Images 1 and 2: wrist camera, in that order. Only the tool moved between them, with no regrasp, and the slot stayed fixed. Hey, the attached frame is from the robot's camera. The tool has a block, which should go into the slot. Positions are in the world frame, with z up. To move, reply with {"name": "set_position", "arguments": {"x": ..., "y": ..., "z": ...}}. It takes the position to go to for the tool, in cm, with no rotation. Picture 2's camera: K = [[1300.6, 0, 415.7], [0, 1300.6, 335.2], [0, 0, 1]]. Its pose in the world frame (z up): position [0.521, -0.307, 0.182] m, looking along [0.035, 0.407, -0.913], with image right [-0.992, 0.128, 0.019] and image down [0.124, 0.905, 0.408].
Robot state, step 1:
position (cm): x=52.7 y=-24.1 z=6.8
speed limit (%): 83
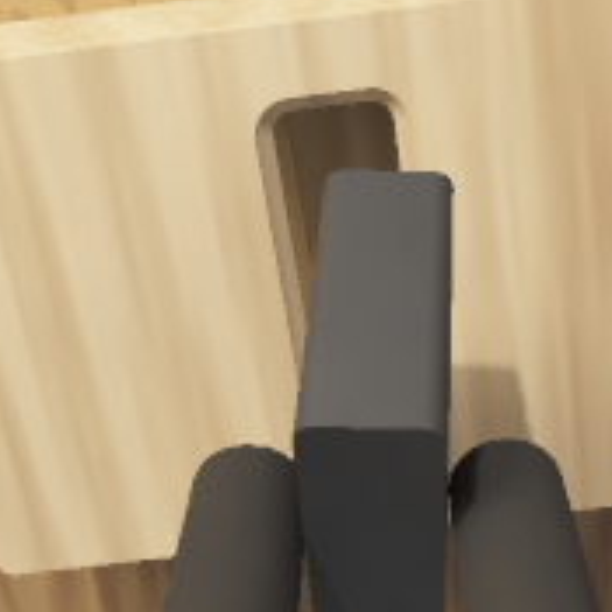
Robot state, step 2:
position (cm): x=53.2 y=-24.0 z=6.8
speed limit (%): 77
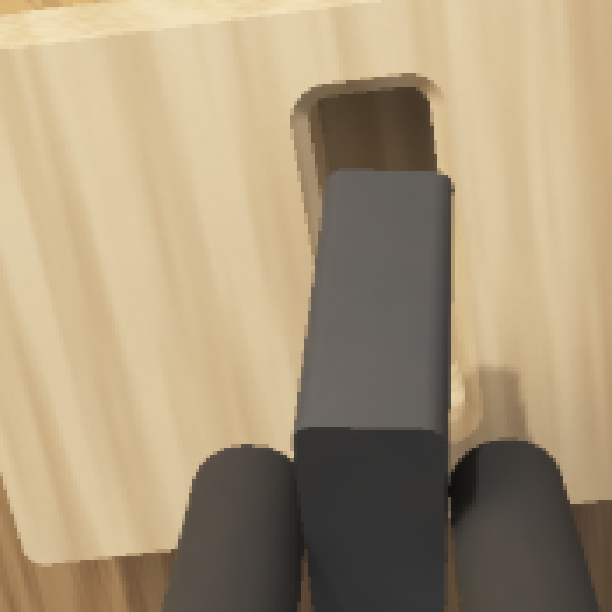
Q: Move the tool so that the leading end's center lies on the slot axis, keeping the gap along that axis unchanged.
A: {"name": "set_position", "arguments": {"x": 53.2, "y": -24.0, "z": 6.8}}
